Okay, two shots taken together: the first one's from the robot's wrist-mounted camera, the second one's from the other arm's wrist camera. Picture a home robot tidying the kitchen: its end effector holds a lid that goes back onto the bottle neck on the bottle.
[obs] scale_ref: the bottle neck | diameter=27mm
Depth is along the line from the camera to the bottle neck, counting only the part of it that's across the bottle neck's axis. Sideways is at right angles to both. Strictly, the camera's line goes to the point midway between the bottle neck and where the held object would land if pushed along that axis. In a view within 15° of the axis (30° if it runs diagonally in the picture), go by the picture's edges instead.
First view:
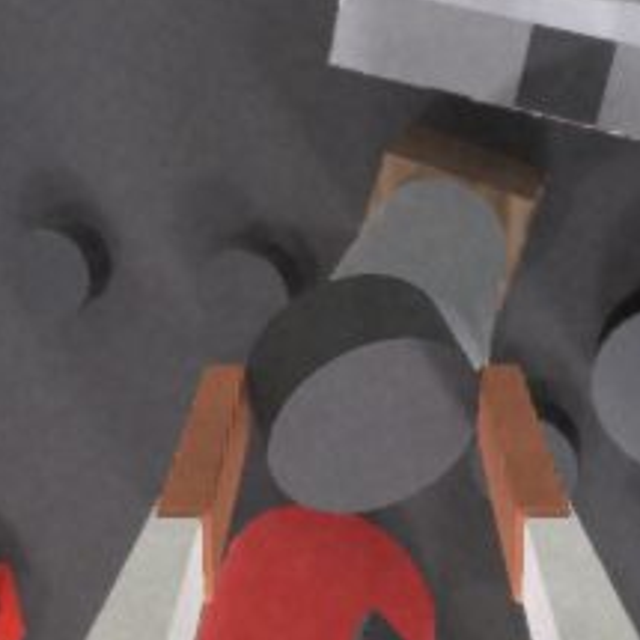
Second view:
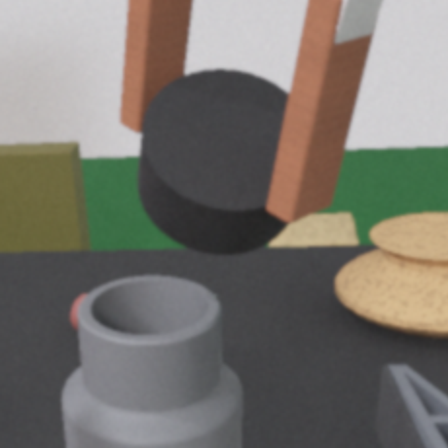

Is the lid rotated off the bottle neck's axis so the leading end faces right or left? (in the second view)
left
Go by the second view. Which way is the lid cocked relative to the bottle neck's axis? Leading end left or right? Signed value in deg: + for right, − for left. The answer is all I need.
-6.3
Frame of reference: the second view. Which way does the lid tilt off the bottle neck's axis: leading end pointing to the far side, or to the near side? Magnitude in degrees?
far side, 33.5°
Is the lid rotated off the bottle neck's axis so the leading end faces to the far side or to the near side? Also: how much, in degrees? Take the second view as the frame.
far side, 33.5°
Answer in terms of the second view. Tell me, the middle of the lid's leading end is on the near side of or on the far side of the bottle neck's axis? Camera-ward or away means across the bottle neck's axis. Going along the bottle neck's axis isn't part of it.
far side
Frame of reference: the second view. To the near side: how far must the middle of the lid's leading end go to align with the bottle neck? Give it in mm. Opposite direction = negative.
12.1
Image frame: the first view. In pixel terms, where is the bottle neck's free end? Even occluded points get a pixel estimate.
(367, 415)
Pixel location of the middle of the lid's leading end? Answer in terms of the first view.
(347, 359)
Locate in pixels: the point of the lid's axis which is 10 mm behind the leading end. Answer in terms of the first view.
(368, 406)
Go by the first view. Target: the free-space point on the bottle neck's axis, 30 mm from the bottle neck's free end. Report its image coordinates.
(328, 514)
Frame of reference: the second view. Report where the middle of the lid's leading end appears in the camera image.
(218, 186)
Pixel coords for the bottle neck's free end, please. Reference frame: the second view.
(149, 306)
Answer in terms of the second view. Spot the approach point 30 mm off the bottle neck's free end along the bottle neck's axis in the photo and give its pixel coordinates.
(143, 149)
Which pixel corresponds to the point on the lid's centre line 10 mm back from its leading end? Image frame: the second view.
(225, 152)
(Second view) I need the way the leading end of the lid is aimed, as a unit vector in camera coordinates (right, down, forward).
[-0.09, 0.40, 0.91]
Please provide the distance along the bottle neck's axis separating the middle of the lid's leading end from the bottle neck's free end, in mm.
18.7 mm
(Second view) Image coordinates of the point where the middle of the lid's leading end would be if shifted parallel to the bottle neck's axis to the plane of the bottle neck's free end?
(217, 276)
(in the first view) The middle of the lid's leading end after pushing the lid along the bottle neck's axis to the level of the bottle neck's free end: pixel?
(370, 313)
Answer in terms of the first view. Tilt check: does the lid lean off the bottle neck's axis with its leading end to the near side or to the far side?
near side
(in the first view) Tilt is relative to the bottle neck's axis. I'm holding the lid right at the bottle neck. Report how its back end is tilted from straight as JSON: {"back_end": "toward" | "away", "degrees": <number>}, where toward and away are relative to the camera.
{"back_end": "away", "degrees": 6.9}
